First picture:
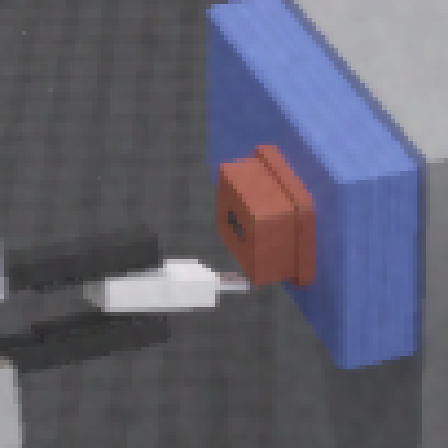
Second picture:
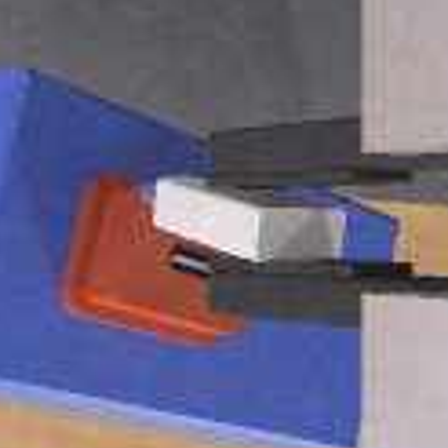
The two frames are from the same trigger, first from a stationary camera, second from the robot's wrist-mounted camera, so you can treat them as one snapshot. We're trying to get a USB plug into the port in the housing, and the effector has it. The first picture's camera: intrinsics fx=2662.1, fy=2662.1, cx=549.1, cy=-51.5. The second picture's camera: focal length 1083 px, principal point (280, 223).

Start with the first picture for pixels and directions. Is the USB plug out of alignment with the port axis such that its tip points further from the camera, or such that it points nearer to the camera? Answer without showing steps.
Further
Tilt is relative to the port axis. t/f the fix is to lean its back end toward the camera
false
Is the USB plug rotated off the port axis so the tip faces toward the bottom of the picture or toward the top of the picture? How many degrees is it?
8.8° down
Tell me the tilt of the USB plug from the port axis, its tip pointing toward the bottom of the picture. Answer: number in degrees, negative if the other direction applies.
8.8
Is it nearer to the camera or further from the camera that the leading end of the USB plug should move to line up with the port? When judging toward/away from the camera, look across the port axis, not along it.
Further
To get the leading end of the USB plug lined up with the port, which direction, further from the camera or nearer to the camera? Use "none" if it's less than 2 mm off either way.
Further
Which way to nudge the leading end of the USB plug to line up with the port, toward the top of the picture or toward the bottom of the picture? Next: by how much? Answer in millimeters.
10.8 mm up
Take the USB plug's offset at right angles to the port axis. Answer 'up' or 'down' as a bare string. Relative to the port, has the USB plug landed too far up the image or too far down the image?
down
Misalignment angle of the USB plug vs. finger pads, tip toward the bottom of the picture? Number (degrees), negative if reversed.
10.5
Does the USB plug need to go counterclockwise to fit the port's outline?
No
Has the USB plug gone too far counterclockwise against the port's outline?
Yes
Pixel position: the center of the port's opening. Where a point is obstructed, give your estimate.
(236, 225)
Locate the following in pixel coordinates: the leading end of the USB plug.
(241, 282)
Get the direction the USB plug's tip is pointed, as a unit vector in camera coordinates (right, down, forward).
[0.87, 0.02, 0.49]
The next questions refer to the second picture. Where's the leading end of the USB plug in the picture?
(167, 192)
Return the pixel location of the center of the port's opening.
(196, 263)
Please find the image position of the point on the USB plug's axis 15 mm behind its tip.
(231, 213)
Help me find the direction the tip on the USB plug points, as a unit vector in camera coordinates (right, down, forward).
[-0.59, -0.18, 0.79]
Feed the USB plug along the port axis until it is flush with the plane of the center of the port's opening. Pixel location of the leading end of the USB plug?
(158, 192)
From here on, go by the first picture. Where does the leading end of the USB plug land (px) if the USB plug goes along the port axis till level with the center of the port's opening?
(251, 280)
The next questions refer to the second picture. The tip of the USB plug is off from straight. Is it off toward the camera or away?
away
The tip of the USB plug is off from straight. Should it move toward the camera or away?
toward
